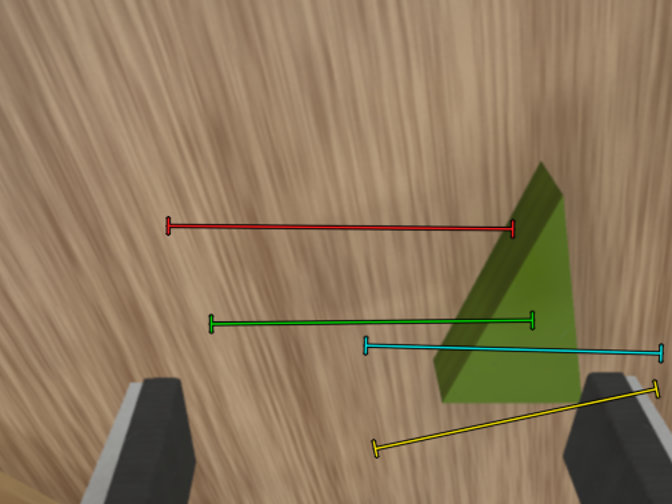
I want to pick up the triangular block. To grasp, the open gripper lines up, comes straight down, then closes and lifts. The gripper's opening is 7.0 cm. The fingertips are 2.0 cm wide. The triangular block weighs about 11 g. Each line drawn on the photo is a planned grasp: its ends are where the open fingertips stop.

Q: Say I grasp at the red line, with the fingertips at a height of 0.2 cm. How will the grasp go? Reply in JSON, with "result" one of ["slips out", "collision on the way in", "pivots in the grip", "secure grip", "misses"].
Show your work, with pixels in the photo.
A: Open fingertips: (168, 225) and (512, 228)
Way in: a finger hits the triangular block at (548, 305).
Answer: {"result": "collision on the way in"}
